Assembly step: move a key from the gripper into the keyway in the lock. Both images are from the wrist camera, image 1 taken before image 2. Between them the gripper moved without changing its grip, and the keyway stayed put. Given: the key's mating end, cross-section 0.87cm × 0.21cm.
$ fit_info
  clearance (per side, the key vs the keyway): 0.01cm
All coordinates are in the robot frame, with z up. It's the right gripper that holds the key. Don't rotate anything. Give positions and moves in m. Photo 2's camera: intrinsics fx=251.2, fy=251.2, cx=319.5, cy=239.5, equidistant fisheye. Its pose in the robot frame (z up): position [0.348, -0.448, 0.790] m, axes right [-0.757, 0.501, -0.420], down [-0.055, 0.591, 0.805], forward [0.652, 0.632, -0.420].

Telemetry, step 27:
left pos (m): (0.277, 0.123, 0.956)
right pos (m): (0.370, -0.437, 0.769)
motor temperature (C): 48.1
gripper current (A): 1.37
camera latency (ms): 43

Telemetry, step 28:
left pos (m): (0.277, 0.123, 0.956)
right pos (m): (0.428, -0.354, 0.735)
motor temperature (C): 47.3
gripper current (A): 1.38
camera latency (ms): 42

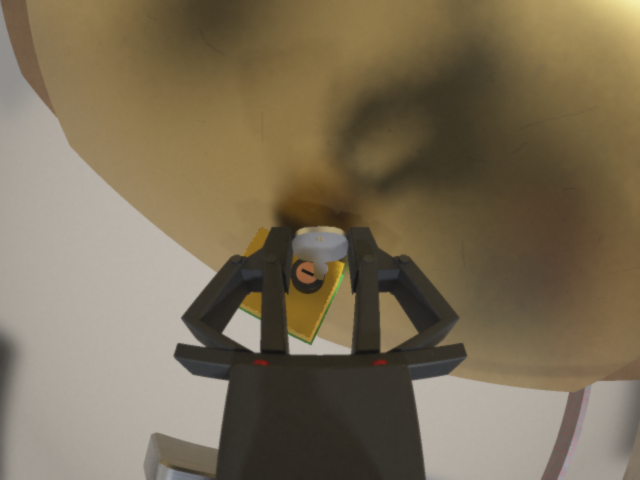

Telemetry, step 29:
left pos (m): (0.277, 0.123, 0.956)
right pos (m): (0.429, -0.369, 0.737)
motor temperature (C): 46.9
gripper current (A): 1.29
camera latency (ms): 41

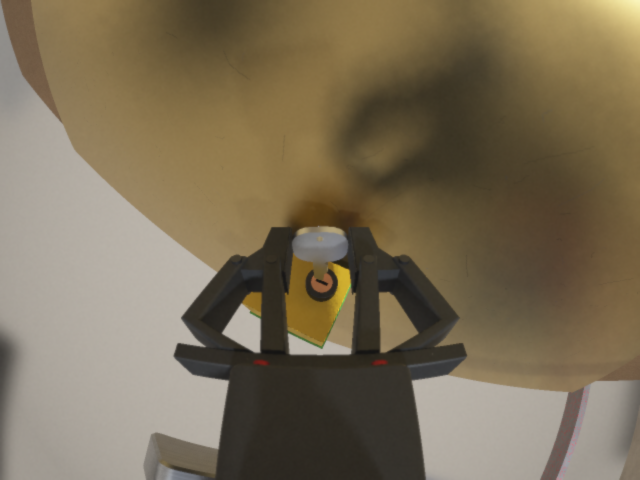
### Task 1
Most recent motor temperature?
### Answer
46.9 C
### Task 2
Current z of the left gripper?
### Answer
0.956
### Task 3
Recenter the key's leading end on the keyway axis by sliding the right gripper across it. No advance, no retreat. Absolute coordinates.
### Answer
(0.429, -0.369, 0.735)
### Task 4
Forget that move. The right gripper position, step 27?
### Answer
(0.370, -0.437, 0.769)
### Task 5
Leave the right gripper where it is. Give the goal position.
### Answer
(0.429, -0.369, 0.737)
